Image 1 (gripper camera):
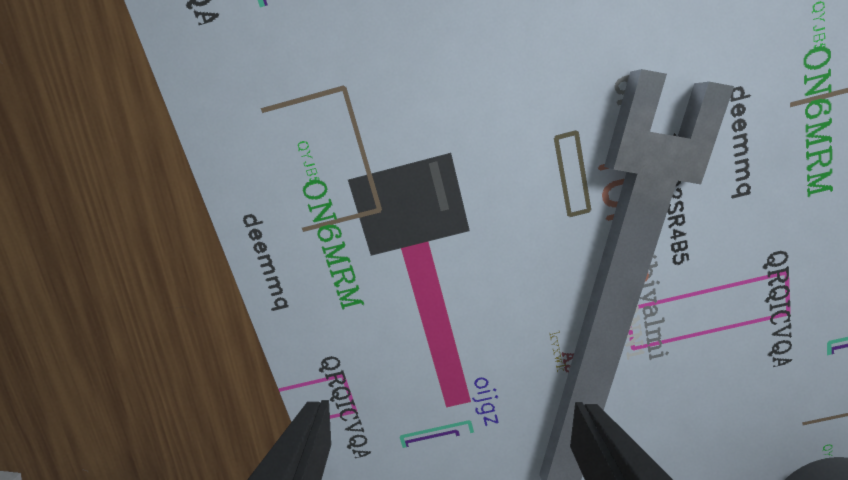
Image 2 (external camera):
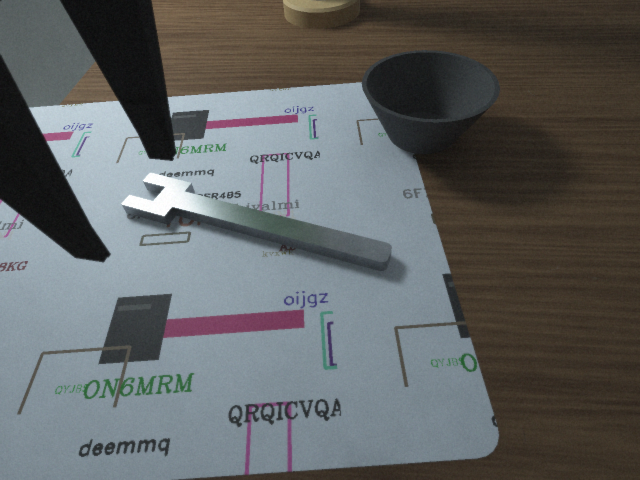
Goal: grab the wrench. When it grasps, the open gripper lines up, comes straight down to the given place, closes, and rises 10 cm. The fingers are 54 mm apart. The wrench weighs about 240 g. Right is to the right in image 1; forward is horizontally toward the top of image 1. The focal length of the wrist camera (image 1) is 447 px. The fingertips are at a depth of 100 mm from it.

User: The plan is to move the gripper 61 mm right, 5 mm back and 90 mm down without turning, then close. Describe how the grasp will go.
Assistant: It's held firmly, and lifts cleanly.
